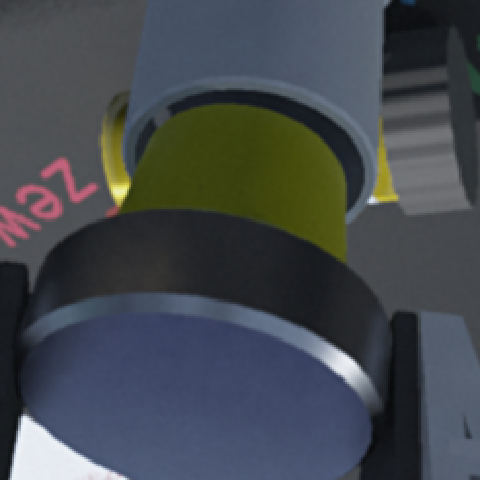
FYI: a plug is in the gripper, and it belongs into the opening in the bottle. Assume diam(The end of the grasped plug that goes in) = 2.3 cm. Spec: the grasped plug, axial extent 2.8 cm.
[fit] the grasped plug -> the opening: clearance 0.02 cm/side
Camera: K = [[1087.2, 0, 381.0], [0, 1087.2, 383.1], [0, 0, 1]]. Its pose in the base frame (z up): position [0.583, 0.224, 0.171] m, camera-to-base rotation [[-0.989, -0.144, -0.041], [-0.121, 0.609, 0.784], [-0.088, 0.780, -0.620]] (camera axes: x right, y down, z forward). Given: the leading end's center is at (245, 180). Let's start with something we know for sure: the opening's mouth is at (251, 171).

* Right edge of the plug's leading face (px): (344, 198)
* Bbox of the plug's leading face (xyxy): [144, 103, 345, 245]
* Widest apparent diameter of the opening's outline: 231 px
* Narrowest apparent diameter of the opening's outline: 148 px
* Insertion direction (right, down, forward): [0.02, -0.87, 0.49]
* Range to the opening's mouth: 11.4 cm
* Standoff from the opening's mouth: 2.0 mm
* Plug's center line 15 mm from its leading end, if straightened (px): (232, 306)
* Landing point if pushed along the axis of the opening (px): (247, 164)
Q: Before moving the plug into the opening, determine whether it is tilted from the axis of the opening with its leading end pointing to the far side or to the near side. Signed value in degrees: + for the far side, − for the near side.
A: +3
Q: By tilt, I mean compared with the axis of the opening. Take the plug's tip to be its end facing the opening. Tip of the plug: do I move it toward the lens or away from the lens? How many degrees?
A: Toward the lens, 3°
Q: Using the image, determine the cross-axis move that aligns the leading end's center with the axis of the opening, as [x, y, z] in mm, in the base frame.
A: [-0.4, 1.1, -0.2]
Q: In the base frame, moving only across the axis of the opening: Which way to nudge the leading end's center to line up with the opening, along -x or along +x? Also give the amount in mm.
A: -x, 0.4 mm
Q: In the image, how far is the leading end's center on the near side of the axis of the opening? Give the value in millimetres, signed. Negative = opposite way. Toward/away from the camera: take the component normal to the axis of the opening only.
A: +1.1
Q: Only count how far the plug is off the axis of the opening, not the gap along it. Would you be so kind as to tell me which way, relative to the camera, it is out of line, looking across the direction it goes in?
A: Toward the camera
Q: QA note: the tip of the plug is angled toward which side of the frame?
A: Right
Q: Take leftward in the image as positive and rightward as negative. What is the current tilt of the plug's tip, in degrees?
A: -4°
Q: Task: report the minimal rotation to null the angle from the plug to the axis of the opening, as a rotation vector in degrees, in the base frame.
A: [-3, -4, 0]
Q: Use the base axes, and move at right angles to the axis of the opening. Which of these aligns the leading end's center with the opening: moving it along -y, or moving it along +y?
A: +y
